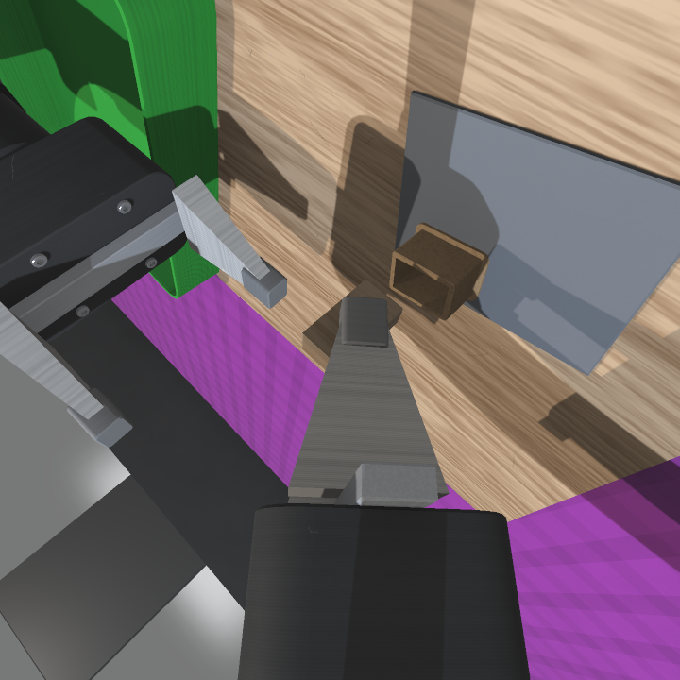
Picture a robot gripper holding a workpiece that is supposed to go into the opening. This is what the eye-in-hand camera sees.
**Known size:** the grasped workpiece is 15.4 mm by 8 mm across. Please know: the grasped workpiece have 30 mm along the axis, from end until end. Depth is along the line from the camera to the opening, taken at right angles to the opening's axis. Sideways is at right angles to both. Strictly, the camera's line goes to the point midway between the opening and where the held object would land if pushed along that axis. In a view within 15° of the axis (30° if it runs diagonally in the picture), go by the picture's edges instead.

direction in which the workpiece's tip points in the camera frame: [0.68, -0.61, 0.41]

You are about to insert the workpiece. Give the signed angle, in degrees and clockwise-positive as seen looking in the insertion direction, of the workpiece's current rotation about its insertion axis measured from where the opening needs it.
+12°

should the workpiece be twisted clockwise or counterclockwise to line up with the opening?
counterclockwise

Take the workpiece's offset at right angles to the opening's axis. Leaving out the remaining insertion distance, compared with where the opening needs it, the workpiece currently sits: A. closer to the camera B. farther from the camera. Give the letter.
A
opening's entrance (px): (419, 287)
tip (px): (383, 299)
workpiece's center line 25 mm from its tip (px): (329, 347)

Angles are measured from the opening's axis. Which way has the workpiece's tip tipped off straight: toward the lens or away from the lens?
Toward the lens, by 2°.

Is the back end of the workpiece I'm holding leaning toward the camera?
No.

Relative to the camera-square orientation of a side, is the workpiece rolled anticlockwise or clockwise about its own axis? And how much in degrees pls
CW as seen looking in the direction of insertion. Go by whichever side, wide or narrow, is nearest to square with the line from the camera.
anticlockwise, 16°

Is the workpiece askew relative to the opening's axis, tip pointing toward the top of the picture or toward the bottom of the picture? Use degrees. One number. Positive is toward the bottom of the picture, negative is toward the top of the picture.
-1

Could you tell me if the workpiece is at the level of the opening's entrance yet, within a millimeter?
no

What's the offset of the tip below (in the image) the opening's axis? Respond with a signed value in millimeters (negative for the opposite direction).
-4.6

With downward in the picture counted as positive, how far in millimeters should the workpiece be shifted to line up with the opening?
+4.6 mm
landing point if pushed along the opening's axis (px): (413, 274)
